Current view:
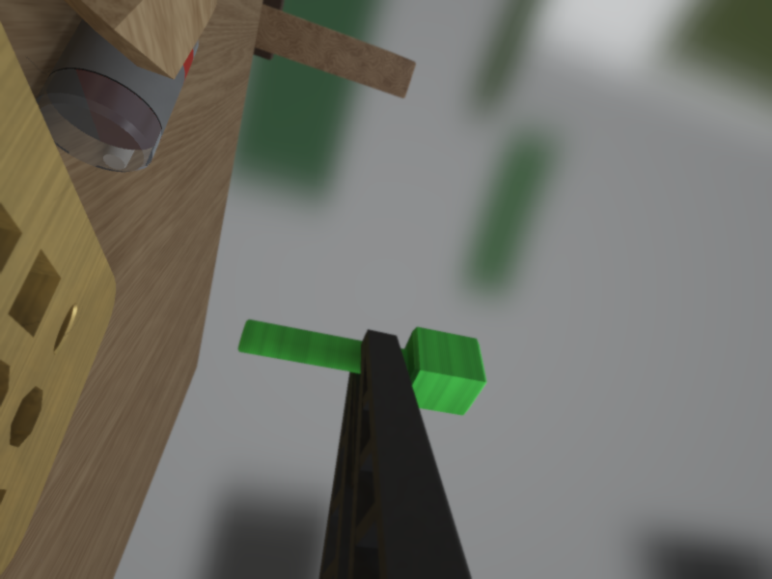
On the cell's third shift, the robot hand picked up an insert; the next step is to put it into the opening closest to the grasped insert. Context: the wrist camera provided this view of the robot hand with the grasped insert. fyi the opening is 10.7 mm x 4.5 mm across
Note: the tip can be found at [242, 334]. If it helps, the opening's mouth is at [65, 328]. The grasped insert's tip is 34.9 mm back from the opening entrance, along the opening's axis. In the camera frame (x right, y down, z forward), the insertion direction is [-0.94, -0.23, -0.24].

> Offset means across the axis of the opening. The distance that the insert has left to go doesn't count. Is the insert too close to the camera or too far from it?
Too far
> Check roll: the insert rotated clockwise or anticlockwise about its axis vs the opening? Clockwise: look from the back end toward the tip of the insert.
clockwise
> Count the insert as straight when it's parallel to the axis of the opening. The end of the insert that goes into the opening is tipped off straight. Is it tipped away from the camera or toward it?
away
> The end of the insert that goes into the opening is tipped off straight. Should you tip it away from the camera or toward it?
toward
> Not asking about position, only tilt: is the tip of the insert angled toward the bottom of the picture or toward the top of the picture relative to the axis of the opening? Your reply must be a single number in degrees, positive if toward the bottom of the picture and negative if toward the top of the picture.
+1
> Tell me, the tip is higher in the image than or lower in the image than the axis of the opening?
higher
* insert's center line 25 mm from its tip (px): [346, 354]
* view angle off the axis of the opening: 71°
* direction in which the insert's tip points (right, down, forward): [-0.96, -0.20, -0.18]
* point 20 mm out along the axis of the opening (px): [166, 347]
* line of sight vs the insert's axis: 85°
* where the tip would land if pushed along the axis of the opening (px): [77, 301]
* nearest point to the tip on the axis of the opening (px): [235, 360]
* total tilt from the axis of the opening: 4°
